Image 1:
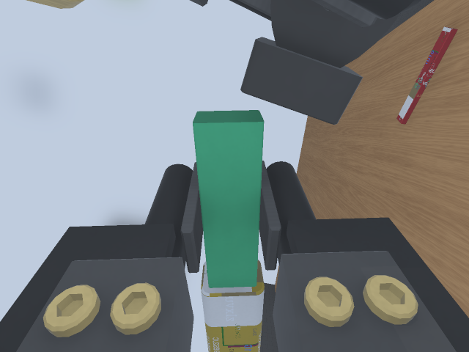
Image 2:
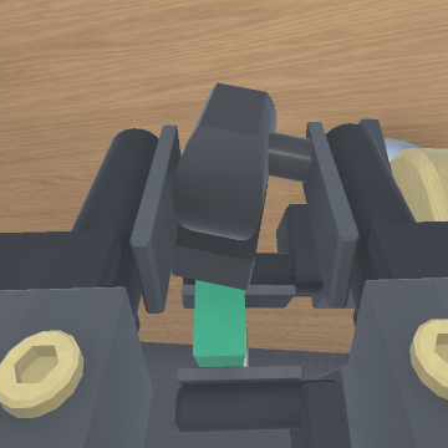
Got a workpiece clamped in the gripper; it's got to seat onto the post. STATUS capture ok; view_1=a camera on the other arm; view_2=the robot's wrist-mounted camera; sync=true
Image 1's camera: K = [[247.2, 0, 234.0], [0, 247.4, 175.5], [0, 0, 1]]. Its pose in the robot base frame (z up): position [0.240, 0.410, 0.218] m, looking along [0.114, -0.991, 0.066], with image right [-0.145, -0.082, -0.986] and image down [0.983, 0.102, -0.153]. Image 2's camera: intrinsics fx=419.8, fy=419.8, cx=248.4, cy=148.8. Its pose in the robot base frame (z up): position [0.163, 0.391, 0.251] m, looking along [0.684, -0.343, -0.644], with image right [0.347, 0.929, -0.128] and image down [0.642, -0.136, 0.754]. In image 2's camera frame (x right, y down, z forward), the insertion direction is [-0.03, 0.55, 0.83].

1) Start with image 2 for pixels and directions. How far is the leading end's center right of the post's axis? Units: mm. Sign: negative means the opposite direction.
1.1

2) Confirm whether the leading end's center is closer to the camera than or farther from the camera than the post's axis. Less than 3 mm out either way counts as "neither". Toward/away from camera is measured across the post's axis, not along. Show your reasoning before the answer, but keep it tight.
Image 2: leading end at [219, 240], post at [219, 312]
Image 1: leading end at [288, 99], post at [228, 116]
Let g be the gap along the axis, d the offset away from image 2's camera, and s the offset to the right in image 2
s ≈ 1.1 mm
In image 2 it looks 13.1 mm out along the axis: 0.21 g + 0.98 d - 0.03 s = 13.1
In image 1 it looks 3.1 mm out along the axis: 0.96 g + 0.02 d - 0.26 s = 3.1
Solving: g = 3.3 mm, d = 12.7 mm
Final answer: Farther

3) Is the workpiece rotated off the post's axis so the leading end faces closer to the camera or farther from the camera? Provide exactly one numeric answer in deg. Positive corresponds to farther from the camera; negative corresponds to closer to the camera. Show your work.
If it were straight, the workpiece would be seen about 21° from end-on
It's seen about 38° from end-on
Its back end leans 38 - 21 = 17° farther from the camera, so its leading end points closer to the camera
Final answer: -17

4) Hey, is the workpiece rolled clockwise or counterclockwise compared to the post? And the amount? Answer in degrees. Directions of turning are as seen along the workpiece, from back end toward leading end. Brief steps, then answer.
Across its leading end, its midline runs from [183, 233] to [255, 248]
Matched to the post, that would run from [182, 239] to [256, 242]
So it's rolled about 12° clockwise
Final answer: Clockwise, 12°

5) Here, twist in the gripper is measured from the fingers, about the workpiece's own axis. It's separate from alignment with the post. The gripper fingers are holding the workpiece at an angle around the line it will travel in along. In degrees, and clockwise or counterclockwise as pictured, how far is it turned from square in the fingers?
11 degrees, clockwise

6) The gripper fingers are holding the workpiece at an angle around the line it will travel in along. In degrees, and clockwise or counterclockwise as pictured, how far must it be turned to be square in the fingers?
11 degrees, counterclockwise

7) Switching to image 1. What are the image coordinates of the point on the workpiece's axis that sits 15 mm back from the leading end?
[321, 19]

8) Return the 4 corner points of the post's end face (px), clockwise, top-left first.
[197, 111], [259, 109], [264, 121], [192, 123]

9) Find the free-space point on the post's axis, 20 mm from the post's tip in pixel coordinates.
[225, 4]

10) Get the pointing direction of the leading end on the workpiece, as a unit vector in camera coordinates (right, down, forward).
[-0.28, 0.79, 0.54]

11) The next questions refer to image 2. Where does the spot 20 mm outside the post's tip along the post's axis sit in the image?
[216, 281]

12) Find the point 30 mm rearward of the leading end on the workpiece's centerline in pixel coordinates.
[234, 115]

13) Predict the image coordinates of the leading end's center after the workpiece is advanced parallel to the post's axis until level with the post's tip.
[220, 246]

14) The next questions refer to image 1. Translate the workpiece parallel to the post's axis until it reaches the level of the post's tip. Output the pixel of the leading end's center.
[286, 114]

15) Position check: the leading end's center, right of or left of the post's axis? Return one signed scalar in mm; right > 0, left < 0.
12.7

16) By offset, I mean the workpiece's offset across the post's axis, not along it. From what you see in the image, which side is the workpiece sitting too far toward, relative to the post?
The right
